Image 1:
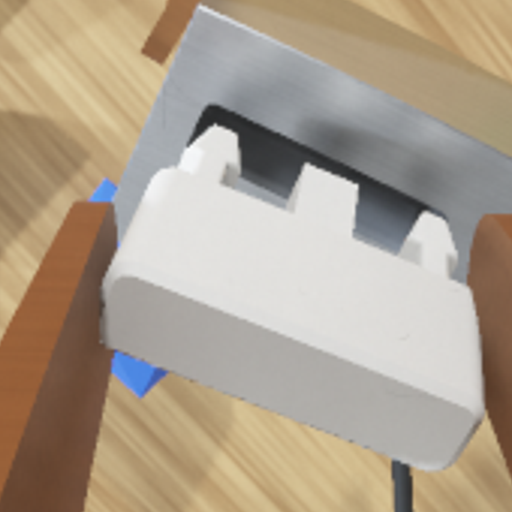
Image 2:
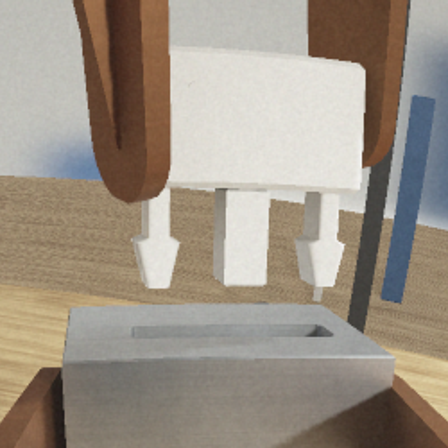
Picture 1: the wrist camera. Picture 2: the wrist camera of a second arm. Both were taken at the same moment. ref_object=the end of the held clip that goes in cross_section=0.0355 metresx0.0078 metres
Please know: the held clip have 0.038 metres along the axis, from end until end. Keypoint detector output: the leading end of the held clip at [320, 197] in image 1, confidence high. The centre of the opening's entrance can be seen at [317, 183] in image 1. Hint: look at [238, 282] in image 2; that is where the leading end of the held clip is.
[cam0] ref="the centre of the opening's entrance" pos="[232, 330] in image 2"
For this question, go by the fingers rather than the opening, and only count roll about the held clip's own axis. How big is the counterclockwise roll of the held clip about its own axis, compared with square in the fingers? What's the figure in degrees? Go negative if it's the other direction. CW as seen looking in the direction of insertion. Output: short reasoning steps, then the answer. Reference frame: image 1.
Across its leading end, its midline runs from [202, 150] to [434, 245]
Square in the fingers, that would run from [194, 186] to [446, 211]
So it's rolled about 19° clockwise
Answer: -19
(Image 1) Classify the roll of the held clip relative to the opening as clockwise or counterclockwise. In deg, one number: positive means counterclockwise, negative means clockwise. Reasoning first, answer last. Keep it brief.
Across its leading end, its midline runs from [202, 150] to [434, 245]
Matched to the opening, that would run from [204, 144] to [431, 251]
So it's rolled about 3° counterclockwise
Answer: 3
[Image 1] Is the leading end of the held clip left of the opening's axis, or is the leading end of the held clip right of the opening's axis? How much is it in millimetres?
0.7 mm right
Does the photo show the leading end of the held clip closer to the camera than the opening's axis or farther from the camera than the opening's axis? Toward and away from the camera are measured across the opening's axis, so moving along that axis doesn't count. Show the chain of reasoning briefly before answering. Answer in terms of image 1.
Image 1: leading end at [320, 197], opening at [317, 183]
Image 2: leading end at [238, 282], opening at [232, 330]
Let g be the gap along the axis, d the offset away from image 1's camera, and s the offset to the right in image 1
s ≈ 0.7 mm
In image 1 it looks 1.8 mm out along the axis: 0.45 g + 0.89 d = 1.8
In image 2 it looks 8.3 mm out along the axis: 0.97 g + 0.22 d - 0.12 s = 8.3
Solving: g = 9.2 mm, d = -2.7 mm
Answer: Closer
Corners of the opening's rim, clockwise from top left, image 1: [207, 100], [451, 216], [421, 263], [183, 151]
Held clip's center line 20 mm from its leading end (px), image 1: [305, 278]
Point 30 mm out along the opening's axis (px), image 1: [294, 301]
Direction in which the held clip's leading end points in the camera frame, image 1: [0.15, -0.59, 0.80]
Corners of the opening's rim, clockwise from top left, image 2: [128, 326], [321, 324], [336, 336], [131, 338]
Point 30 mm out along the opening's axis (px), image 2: [238, 159]
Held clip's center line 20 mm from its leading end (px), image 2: [242, 164]
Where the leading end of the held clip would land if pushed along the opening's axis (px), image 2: [236, 334]
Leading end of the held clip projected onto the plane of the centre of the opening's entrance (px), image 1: [325, 166]
